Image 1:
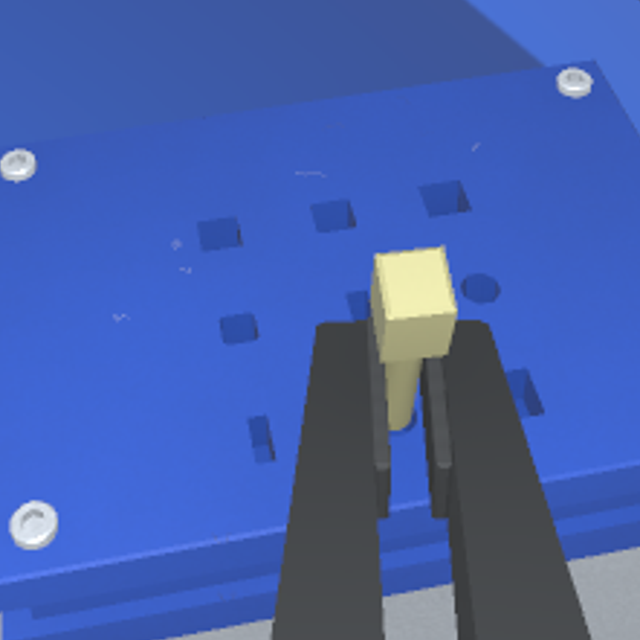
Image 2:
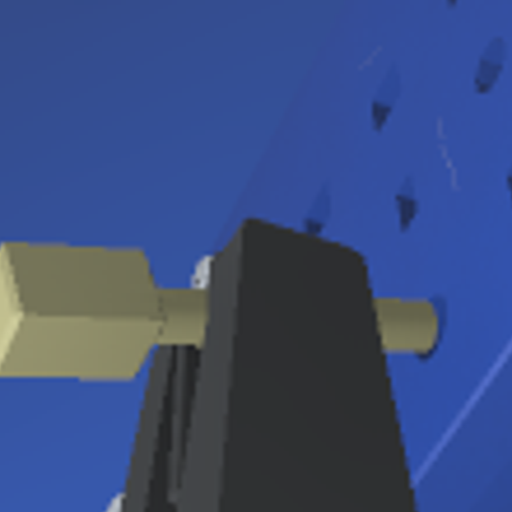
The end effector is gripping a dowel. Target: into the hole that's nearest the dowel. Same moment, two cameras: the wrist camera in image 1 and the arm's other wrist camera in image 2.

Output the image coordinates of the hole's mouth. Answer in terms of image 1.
[393, 415]
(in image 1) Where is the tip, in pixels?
[393, 412]
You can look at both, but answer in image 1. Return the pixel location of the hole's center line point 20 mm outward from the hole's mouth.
[397, 301]
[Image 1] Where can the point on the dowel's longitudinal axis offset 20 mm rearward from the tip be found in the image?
[404, 346]
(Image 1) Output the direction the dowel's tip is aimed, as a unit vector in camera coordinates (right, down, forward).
[0.02, 0.59, 0.81]
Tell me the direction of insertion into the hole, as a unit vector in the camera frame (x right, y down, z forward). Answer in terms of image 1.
[0.03, 0.79, 0.61]
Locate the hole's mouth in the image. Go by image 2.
[430, 327]
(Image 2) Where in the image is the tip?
[422, 326]
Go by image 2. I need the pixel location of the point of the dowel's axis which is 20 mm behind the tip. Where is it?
[198, 317]
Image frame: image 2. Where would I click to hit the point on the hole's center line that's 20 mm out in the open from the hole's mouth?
[199, 259]
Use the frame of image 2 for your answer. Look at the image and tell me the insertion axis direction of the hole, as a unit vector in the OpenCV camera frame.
[0.92, 0.28, 0.29]
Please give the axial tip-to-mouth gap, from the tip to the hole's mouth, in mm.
0.8
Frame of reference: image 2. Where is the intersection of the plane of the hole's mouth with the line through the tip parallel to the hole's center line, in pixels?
[430, 328]
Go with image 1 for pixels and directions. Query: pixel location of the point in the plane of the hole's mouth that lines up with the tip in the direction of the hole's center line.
[393, 416]
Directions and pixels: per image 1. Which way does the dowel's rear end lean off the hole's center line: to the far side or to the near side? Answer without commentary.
near side
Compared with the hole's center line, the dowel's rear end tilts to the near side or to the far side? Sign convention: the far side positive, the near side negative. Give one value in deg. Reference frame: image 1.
-17
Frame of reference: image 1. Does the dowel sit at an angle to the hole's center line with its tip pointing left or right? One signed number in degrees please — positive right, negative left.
-3
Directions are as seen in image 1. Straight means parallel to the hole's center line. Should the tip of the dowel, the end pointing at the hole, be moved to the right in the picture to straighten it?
Yes
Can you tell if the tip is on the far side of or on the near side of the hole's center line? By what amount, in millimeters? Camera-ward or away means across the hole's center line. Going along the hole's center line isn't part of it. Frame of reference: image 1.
0.1 mm to the near side
